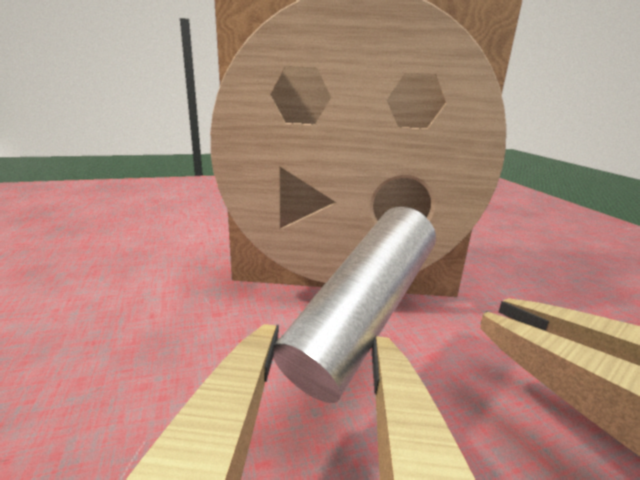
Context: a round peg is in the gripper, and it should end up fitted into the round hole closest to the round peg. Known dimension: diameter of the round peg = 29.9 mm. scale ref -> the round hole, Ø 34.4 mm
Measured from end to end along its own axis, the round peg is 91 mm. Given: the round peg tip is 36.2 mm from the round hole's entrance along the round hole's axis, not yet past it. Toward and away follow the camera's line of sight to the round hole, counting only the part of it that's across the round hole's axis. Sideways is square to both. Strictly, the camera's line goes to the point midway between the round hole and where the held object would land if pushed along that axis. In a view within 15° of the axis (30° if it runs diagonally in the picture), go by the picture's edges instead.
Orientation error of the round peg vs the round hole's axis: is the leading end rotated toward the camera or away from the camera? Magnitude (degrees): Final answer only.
toward, 4 degrees
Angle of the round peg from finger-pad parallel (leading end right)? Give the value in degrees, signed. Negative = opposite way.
28
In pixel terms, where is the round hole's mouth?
(402, 206)
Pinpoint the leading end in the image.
(407, 232)
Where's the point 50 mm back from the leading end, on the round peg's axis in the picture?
(360, 297)
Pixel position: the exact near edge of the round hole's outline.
(392, 180)
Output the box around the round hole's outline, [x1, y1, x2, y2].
[373, 178, 431, 233]
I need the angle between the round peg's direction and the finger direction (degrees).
33 degrees
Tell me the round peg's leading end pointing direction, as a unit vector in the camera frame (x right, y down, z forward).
[0.55, -0.57, 0.62]
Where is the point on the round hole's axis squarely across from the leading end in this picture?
(411, 229)
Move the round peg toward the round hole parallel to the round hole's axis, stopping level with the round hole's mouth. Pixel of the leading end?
(398, 209)
